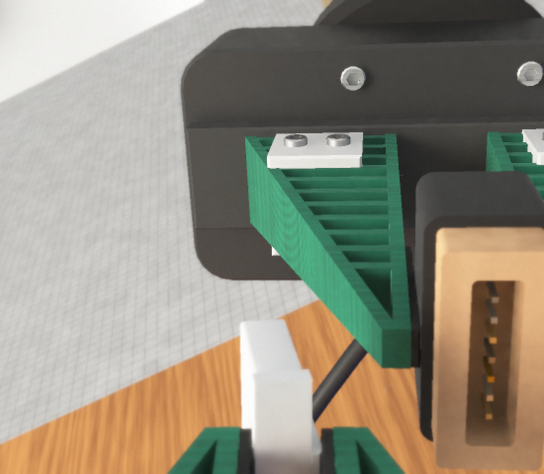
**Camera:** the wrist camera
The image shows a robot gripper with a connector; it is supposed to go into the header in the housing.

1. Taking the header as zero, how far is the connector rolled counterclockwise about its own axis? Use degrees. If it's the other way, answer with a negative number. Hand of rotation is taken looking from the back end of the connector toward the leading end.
-3
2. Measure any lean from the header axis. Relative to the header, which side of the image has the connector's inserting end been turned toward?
Left
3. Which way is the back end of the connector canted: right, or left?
It's canted right.
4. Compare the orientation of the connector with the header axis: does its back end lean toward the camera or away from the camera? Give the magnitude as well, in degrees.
Toward, 1 deg
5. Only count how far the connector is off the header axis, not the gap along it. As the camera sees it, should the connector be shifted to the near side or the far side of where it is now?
the near side
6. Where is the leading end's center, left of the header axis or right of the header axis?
Left
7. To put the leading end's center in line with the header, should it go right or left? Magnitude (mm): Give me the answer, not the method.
Right, 25.9 mm
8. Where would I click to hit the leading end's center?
[263, 400]
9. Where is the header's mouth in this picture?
[493, 366]
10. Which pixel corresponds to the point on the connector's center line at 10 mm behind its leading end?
[275, 449]
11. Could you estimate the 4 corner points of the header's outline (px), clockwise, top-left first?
[472, 280], [525, 280], [514, 447], [464, 445]
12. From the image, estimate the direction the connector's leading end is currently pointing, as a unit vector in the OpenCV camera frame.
[-0.15, -0.33, 0.93]
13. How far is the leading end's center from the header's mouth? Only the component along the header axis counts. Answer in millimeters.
1.0 mm
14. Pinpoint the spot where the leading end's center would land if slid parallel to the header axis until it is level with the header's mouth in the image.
[264, 395]
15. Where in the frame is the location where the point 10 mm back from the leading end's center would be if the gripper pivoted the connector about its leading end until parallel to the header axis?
[251, 452]
